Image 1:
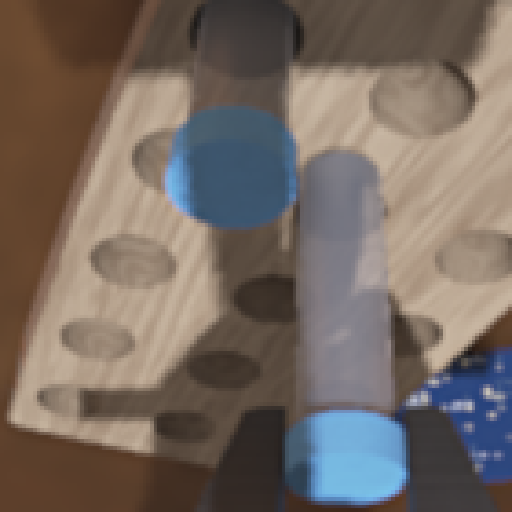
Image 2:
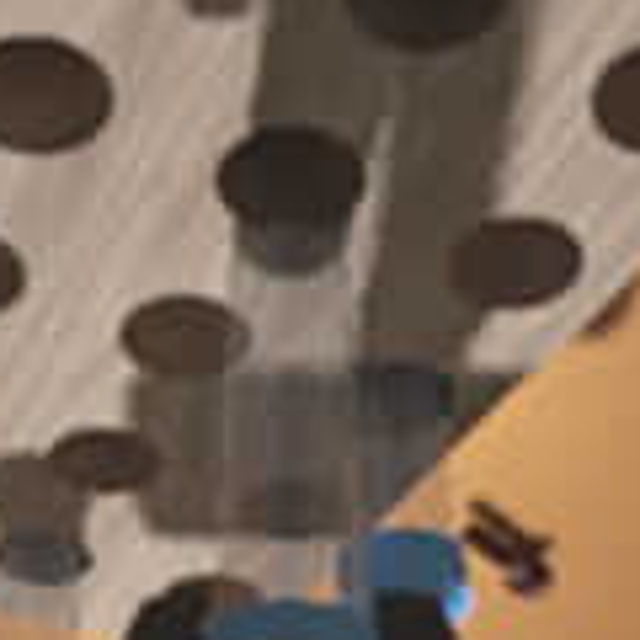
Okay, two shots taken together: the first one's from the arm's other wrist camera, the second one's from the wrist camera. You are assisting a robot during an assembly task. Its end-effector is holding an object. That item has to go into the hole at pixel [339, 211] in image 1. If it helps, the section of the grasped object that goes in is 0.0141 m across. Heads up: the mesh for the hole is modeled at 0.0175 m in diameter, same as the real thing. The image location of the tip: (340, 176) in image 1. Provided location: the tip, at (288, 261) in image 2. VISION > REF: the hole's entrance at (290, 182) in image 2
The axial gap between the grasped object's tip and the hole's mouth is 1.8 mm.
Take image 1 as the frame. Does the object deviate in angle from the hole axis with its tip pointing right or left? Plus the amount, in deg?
0°
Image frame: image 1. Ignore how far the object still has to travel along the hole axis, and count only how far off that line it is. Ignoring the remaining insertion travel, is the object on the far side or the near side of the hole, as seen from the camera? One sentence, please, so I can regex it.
It is on the near side.
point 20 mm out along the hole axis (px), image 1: (340, 299)
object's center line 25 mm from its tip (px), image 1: (342, 291)
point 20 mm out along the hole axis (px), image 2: (293, 312)
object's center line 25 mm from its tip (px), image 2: (289, 427)
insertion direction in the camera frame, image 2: [0.00, -0.87, 0.50]
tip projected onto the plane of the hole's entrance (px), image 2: (288, 250)
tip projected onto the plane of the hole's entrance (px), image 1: (340, 169)
